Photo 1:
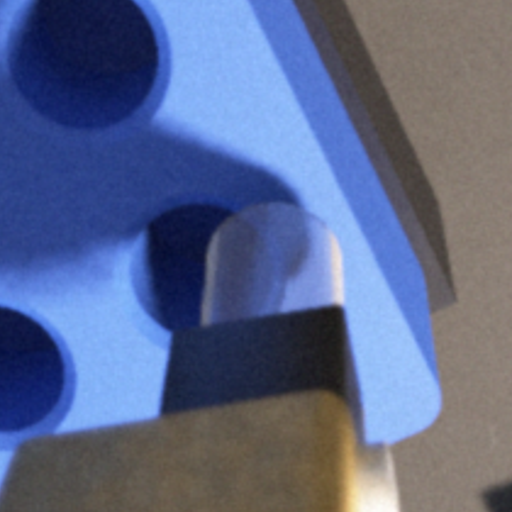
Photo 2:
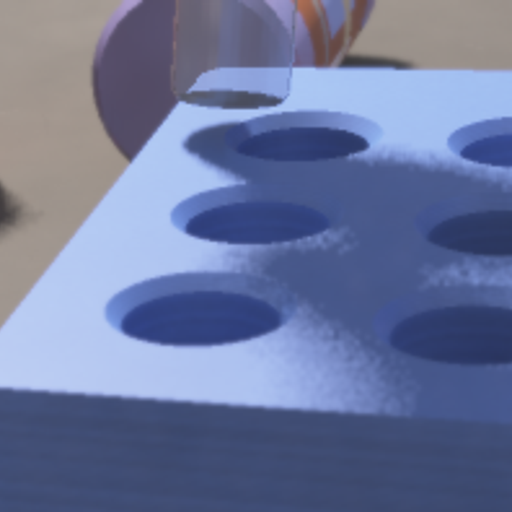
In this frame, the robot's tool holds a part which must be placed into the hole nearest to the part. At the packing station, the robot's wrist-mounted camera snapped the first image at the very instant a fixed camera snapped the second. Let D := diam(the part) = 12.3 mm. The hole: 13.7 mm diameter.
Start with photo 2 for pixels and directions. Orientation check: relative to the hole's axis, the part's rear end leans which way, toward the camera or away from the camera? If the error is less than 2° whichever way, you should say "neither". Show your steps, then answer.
If it were straight, the part would be seen about 73° from end-on
It's seen about 80° from end-on
Its rear end leans 80 - 73 = 7° away from the camera, so its tip points toward the camera
Answer: away
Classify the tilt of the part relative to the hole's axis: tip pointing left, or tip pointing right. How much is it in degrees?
left, 4°
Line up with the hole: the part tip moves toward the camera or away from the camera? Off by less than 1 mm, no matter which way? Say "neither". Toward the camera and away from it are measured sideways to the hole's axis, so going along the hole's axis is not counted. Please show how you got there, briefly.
Photo 2: tip at (230, 99), hole at (303, 135)
Photo 1: tip at (274, 259), hole at (200, 277)
Let g be the gap along the axis, d the offset away from photo 2's camera, and s the offset to the right in photo 2
s ≈ -7.5 mm
In photo 2 it looks 3.8 mm out along the axis: 0.95 g + 0.31 d + 0.01 s = 3.8
In photo 1 it looks 6.3 mm across the axis (right is positive): 0.77 d - 0.64 s = 6.3
Solving: g = 3.4 mm, d = 1.9 mm
Answer: toward
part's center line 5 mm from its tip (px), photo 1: (273, 285)
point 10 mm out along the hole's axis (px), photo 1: (192, 316)
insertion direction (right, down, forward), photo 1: [0.02, -0.47, 0.88]
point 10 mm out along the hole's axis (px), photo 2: (304, 37)
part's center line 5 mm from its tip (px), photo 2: (233, 49)
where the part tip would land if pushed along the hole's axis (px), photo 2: (230, 131)
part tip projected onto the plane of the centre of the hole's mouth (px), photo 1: (275, 246)
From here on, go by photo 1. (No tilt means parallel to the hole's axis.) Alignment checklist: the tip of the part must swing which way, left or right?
right
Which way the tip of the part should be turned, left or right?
It should be turned to the right.
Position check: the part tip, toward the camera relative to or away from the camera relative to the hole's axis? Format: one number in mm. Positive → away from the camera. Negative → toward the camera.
-4.1
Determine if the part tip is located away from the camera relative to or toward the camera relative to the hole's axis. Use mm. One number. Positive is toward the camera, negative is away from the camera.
4.1
